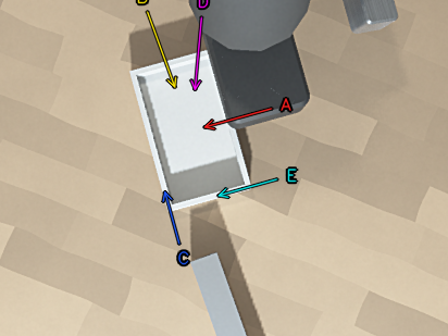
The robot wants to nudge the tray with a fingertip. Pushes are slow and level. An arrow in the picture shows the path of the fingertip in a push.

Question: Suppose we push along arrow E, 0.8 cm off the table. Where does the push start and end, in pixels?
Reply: From (277, 179) to (218, 195)

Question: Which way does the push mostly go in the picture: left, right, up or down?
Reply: left

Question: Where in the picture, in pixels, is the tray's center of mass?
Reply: (190, 131)

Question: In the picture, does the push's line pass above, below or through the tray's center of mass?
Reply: Below it

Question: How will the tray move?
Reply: It slides, and turns clockwise by about 20° (seen from above).
